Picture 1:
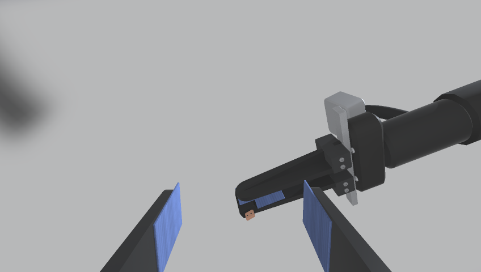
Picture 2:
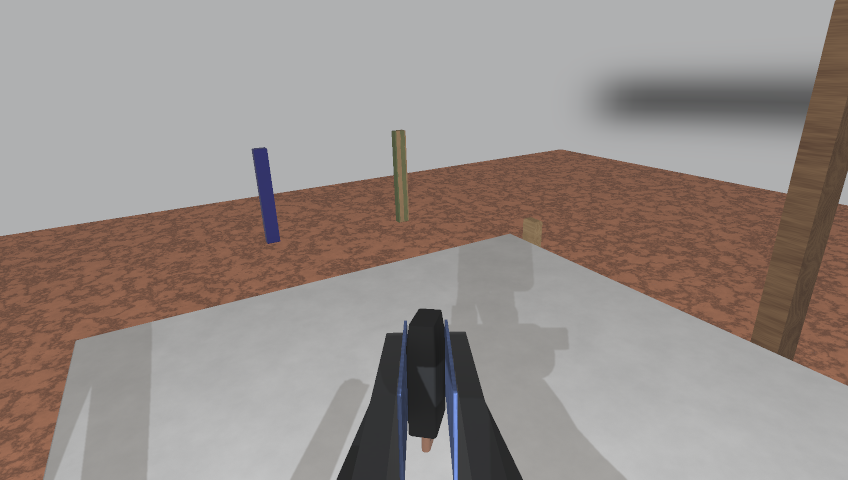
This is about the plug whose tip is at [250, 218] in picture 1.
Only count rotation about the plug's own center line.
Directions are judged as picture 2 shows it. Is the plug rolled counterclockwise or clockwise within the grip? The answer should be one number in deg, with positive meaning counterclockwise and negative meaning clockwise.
-12.6
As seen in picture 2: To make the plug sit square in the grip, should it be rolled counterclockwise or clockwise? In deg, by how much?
Counterclockwise, 12.6°
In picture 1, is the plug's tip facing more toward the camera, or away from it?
Toward
